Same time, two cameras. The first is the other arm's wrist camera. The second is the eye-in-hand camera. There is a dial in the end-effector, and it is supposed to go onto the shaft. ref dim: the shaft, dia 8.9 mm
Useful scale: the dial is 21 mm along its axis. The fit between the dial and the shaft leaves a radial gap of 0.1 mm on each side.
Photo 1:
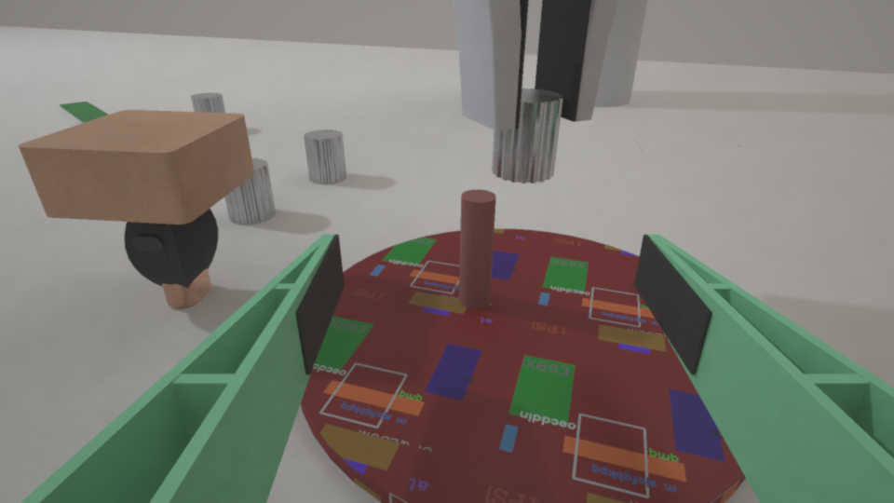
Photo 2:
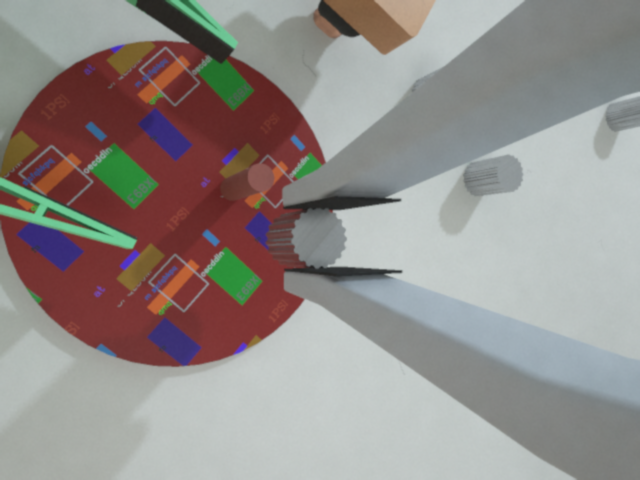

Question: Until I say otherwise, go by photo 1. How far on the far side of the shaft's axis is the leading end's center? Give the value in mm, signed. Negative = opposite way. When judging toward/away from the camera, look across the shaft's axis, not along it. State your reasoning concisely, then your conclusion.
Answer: Photo 1: leading end at [522, 172], shaft at [478, 195]
Photo 2: leading end at [291, 239], shaft at [261, 177]
Let g be the gap along the axis, d the offset away from photo 1's camera, and s the offset to the right in photo 1
s ≈ 11.3 mm
In photo 1 it looks 7.1 mm out along the axis: 0.93 g + 0.37 d - 0.02 s = 7.1
In photo 2 it looks 21.9 mm across the axis (down is positive): 0.82 d + 0.57 s = 21.9
Solving: g = 0.4 mm, d = 18.9 mm
So: 18.9
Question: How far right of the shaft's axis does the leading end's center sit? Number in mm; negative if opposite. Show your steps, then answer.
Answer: Leading end at [522, 172], shaft at [478, 195]
Gap along the axis ≈ 0.4 mm
Pushed straight on, it lands at [522, 173]
Its miss has a component of 42.3 px right
Scale that way ≈ 3.73 px/mm
Offset = 42.3 / 3.73 = 11.3 mm
So: 11.3
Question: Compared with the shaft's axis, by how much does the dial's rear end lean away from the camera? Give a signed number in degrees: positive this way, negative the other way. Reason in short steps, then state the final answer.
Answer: If it were straight, the dial would be seen about 71° from end-on
It's seen about 70° from end-on
Its rear end leans 71 - 70 = 1° closer to the camera, so its leading end points farther from the camera
So: -1
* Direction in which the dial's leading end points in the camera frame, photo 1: [-0.01, 0.87, 0.49]
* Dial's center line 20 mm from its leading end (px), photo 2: [317, 237]
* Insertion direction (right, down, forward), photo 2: [-0.46, 0.02, 0.89]
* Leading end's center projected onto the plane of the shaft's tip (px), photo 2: [290, 239]
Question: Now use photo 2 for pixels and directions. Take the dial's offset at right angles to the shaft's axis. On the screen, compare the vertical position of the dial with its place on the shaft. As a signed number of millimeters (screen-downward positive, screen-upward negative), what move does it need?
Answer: -21.3 mm
